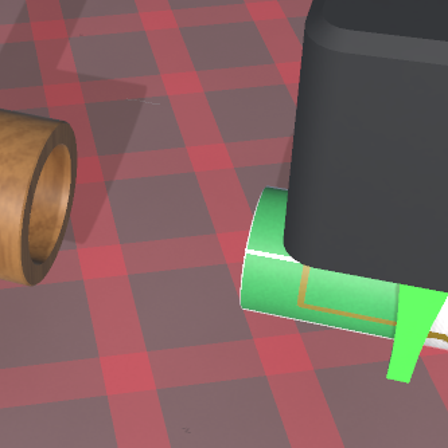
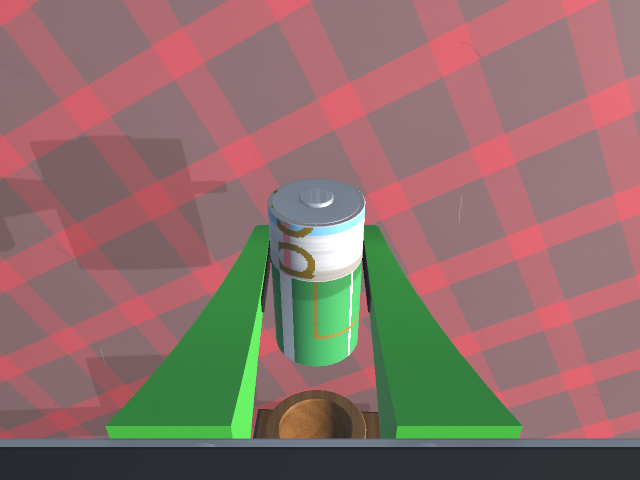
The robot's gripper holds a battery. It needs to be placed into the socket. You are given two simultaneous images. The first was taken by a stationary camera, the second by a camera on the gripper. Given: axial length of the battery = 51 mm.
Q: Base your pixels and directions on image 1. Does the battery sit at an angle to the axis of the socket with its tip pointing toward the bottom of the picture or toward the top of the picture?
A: Down
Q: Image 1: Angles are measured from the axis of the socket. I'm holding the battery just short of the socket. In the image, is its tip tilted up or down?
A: Down
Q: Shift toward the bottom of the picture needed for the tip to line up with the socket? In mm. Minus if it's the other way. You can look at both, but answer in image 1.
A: 0.3
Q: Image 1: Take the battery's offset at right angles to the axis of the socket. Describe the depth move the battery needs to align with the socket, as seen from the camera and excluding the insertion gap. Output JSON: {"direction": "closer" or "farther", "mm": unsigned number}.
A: {"direction": "farther", "mm": 2.0}
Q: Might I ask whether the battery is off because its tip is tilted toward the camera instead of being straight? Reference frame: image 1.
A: No
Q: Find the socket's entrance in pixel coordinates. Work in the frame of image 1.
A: (50, 205)
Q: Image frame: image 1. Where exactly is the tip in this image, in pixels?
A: (253, 247)
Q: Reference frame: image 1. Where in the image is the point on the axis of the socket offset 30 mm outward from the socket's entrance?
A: (183, 233)
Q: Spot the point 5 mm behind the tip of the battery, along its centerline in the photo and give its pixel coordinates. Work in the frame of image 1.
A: (277, 252)
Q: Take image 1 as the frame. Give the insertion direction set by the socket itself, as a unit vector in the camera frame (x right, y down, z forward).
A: [-0.95, -0.23, 0.22]
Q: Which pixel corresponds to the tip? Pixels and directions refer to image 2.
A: (317, 336)
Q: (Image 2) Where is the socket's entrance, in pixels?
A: (315, 427)
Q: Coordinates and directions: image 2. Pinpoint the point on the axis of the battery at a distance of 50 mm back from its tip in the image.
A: (316, 199)
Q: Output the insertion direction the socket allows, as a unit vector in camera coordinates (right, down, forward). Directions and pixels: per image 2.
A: [0.01, 0.86, 0.51]
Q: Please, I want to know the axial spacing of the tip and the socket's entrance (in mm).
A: 45.2 mm
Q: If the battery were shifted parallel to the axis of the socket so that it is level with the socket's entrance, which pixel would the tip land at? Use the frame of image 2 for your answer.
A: (319, 431)
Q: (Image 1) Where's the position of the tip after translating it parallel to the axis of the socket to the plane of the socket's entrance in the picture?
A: (48, 203)
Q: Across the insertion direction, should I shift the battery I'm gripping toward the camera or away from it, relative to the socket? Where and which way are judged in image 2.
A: I should shift it away from the camera.
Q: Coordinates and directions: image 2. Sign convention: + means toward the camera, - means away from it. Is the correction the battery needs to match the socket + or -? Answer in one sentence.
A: The correction is -.
